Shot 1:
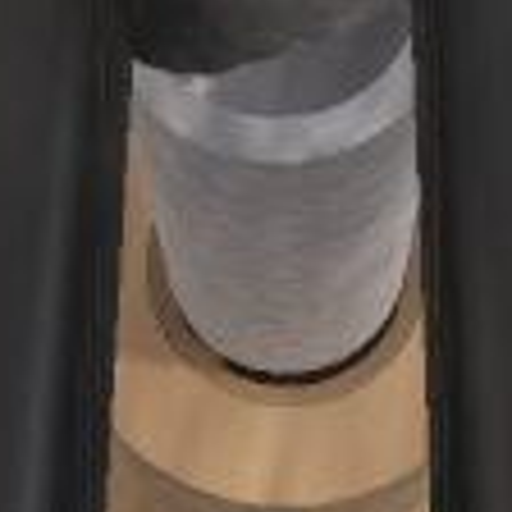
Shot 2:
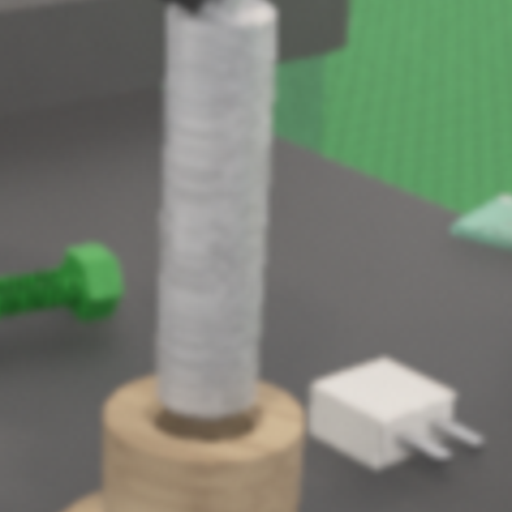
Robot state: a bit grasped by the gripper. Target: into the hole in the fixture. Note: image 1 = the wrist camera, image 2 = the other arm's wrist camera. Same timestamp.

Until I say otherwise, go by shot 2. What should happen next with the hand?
It's lined up and straight, so guide it straight in.
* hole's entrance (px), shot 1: [287, 262]
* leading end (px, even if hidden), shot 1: [286, 255]
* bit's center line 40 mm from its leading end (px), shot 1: [280, 57]
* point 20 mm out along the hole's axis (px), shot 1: [285, 181]
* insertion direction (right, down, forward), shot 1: [0.00, 0.37, 0.93]
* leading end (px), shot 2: [205, 402]
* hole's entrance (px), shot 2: [204, 415]
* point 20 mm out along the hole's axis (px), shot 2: [211, 265]
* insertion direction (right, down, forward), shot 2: [-0.01, 0.94, 0.34]
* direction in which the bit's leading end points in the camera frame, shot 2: [-0.01, 0.94, 0.34]
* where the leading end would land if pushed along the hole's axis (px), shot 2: [204, 414]
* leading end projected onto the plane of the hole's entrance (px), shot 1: [286, 262]
